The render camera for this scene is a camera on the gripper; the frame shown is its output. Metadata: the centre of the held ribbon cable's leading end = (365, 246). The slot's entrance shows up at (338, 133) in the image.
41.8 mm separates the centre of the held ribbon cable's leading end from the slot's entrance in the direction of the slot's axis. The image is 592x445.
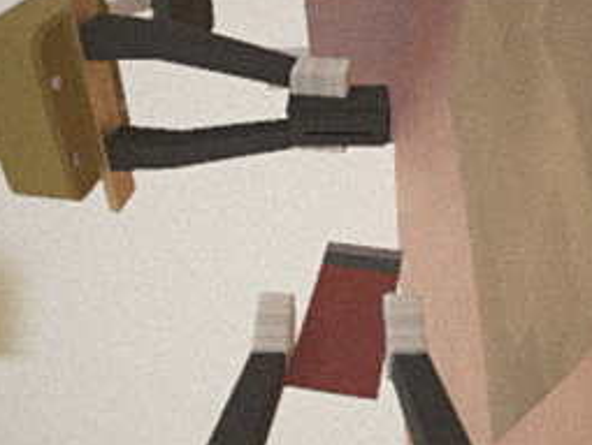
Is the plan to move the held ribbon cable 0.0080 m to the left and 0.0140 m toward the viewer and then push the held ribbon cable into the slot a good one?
Not yet. Tilt the held ribbon cable's tail end 11° to the right, pivoting on its tip. Then make that move, and slide it straight in.
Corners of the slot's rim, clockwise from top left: (304, 132), (372, 132), (372, 135), (304, 135)
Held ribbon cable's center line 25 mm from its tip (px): (350, 308)
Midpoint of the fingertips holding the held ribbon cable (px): (339, 309)
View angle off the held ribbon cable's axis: 43°
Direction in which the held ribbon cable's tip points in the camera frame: [0.17, -0.63, 0.76]
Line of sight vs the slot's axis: 31°
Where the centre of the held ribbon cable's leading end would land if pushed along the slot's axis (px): (362, 167)
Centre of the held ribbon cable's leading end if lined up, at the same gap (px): (337, 210)
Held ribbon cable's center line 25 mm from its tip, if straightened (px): (368, 309)
